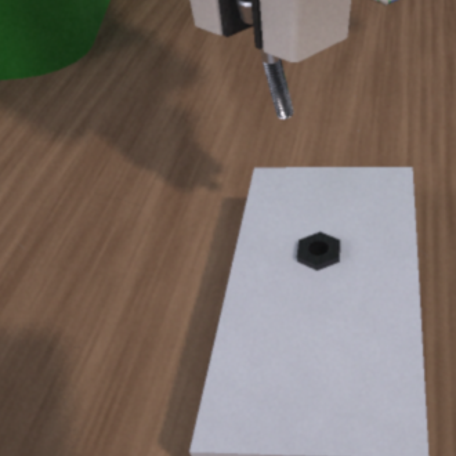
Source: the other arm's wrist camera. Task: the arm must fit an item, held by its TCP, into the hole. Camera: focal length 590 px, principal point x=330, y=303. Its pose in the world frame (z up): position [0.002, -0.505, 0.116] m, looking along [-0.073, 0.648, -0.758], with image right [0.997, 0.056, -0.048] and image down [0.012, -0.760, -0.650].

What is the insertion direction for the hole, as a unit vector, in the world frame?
[0.00, 0.00, -1.00]
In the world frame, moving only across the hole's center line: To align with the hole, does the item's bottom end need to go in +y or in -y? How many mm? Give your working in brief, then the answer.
Move right ≈ 4.3 mm, along [0.99, 0.15, 0.00]
Move away from the camera ≈ -24.4 mm, along [-0.15, 0.99, 0.00]
y: 4.3 × 0.15 + -24.4 × 0.99 = -23.5 mm
=> 23.5 mm -y
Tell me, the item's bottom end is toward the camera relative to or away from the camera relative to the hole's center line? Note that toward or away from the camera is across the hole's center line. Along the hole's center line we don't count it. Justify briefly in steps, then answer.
Tip at x=285, y=113, hole at x=318, y=248
Gap along the axis ≈ 19.5 mm
Pushed straight in, it lands at x=293, y=183
Its miss has a component of 67.1 px away from the camera
Scale that way ≈ 2.75 px/mm
Offset = 67.1 / 2.75 = 24.4 mm
=> Away
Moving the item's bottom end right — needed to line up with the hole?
Yes
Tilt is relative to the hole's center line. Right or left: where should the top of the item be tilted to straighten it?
right
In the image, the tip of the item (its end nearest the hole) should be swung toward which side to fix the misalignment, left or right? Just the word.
left
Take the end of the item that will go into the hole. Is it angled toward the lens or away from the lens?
Away from the lens
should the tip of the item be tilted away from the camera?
no
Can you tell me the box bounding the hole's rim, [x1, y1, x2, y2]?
[308, 241, 328, 255]
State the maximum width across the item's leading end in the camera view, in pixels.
18
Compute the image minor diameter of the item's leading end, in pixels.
11
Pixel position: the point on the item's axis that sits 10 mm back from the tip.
x=275, y=75
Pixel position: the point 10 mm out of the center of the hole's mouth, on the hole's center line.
x=315, y=214
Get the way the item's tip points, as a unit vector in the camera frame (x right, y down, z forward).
[0.14, 0.55, 0.82]
